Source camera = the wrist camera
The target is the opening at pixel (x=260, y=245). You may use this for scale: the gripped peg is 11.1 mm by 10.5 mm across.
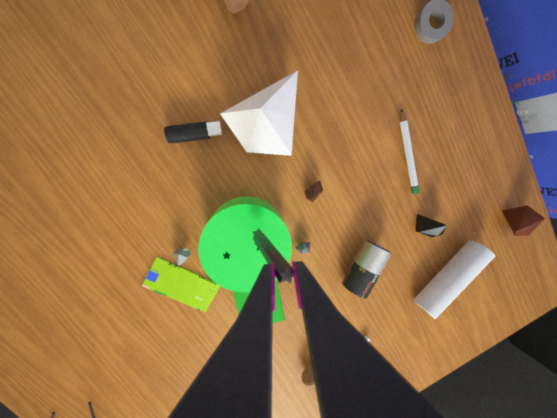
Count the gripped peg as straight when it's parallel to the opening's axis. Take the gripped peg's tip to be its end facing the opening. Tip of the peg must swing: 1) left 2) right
2

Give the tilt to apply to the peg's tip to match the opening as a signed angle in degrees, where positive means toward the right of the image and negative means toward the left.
+9°

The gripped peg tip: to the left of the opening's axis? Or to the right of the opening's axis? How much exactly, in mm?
2.1 mm left

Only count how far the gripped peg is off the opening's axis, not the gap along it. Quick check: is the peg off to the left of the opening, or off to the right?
It's off to the left.

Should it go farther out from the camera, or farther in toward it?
Farther out from the camera, 14.0 mm.

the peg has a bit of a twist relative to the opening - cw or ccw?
cw

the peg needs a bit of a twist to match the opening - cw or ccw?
ccw

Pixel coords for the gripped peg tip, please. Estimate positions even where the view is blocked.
(257, 234)

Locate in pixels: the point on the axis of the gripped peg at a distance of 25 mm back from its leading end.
(262, 241)

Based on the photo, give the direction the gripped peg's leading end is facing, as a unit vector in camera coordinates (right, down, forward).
[-0.27, -0.15, 0.95]

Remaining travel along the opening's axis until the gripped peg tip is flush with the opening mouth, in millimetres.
Can't tell exactly at this size: about 0 to 21 mm. A closer look would help.

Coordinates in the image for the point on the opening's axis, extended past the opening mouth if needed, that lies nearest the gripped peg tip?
(261, 248)

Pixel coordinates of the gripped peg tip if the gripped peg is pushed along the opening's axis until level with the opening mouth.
(257, 231)
